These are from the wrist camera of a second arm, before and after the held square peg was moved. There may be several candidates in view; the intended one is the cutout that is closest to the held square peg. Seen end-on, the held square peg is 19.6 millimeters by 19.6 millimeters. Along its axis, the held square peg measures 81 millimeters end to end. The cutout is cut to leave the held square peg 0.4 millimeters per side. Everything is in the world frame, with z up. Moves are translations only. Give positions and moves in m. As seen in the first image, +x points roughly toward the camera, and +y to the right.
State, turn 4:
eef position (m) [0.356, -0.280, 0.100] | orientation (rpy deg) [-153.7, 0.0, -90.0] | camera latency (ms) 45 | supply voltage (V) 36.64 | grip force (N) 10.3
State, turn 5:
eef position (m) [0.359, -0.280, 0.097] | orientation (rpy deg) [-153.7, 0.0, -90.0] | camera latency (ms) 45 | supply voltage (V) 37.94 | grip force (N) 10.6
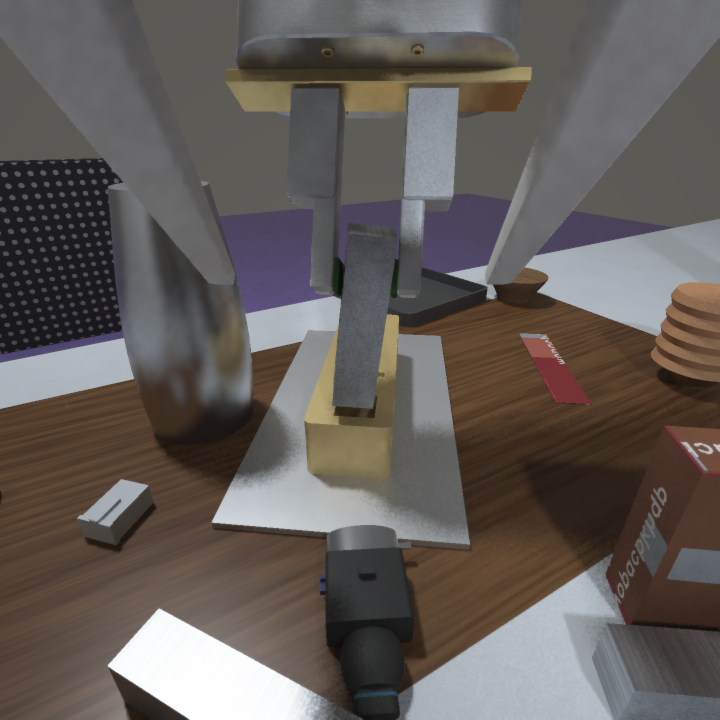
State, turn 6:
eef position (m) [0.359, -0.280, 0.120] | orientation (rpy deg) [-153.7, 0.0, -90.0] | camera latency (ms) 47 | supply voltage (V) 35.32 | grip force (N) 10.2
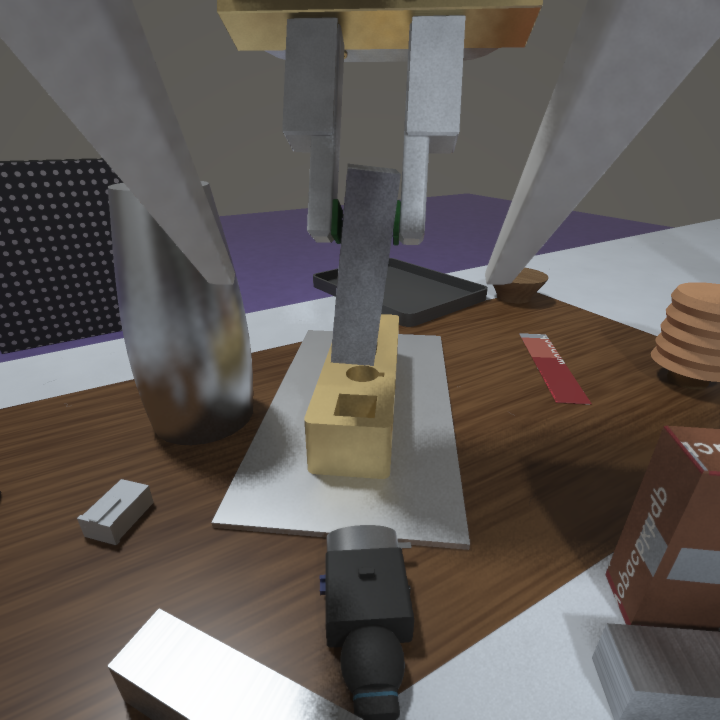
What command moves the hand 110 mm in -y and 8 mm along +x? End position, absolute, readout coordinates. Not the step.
[0.367, -0.390, 0.120]
